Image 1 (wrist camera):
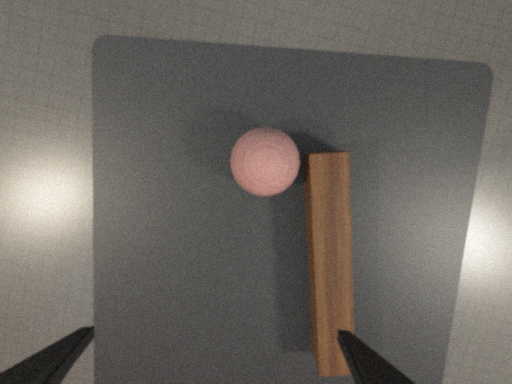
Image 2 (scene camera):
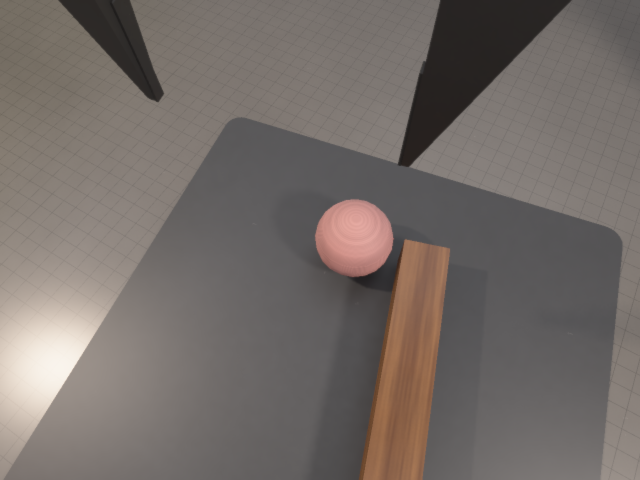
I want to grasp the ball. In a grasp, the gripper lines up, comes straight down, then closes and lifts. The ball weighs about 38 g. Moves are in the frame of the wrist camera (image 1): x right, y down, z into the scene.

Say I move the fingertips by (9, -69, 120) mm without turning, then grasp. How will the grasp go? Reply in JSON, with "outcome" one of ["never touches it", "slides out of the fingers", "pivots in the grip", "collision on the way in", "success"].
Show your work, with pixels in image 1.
Open fingertips: (190, 157) and (308, 159)
Their height above the table: 41 mm
Way in: clear.
The fingers overlap it by 8 mm from their tips.
They meet a corner or a slope.
That's too steep for friction to hold.
Answer: {"outcome": "slides out of the fingers"}
